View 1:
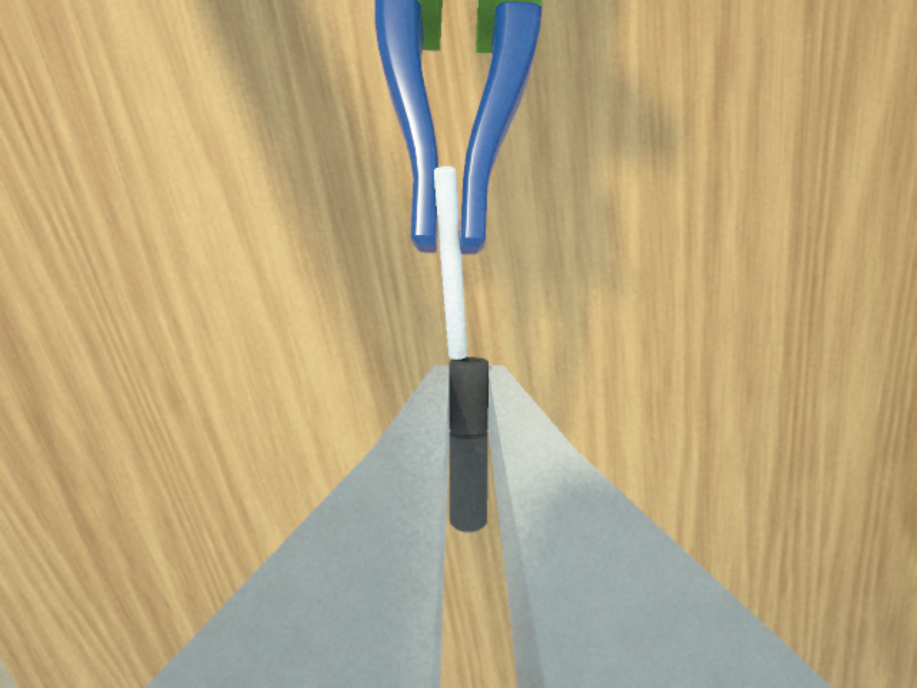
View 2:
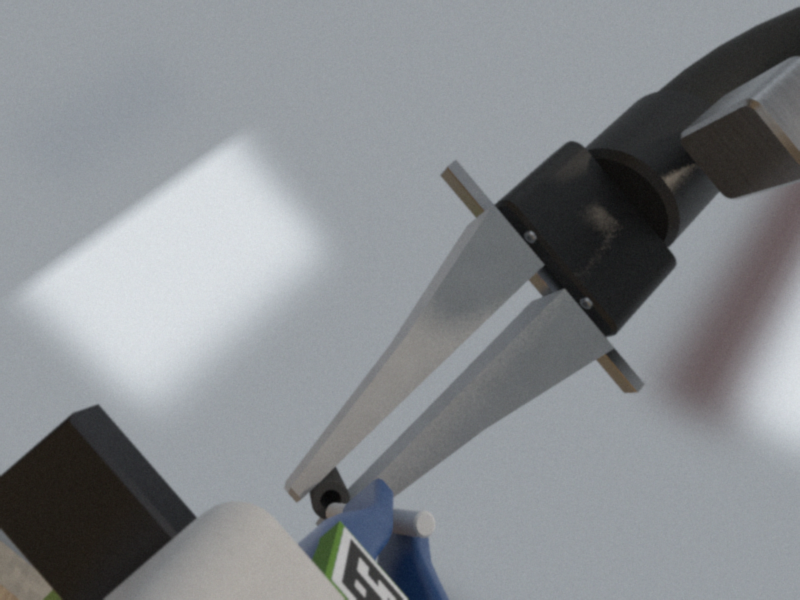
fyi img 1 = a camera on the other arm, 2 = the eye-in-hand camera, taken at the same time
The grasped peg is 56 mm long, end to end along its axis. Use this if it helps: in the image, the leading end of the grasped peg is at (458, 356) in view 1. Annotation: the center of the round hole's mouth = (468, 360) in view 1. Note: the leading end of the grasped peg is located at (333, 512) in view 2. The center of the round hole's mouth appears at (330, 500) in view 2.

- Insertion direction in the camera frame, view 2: [-0.20, 0.11, 0.97]
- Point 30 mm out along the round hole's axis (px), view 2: (339, 527)
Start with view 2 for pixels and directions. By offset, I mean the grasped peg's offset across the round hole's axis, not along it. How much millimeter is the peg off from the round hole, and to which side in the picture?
0.9 mm to the right
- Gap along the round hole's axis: 0.9 mm
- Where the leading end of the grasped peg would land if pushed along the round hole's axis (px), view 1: (458, 359)
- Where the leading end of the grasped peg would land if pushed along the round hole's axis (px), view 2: (333, 512)
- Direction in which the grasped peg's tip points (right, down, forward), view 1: [0.06, 0.88, 0.47]
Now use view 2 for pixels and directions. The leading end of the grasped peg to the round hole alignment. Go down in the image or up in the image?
Up
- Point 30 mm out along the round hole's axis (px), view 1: (469, 260)
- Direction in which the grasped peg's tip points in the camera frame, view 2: [-0.47, 0.27, 0.84]
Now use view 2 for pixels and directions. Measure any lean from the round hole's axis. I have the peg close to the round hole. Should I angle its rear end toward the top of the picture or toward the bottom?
Bottom
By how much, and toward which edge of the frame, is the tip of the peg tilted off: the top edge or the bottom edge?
10° toward the bottom edge
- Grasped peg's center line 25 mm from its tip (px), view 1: (452, 280)
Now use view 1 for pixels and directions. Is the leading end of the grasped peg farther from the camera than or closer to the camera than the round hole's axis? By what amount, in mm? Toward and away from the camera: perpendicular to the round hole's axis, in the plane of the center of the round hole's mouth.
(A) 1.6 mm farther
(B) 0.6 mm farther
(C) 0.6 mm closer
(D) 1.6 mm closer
A
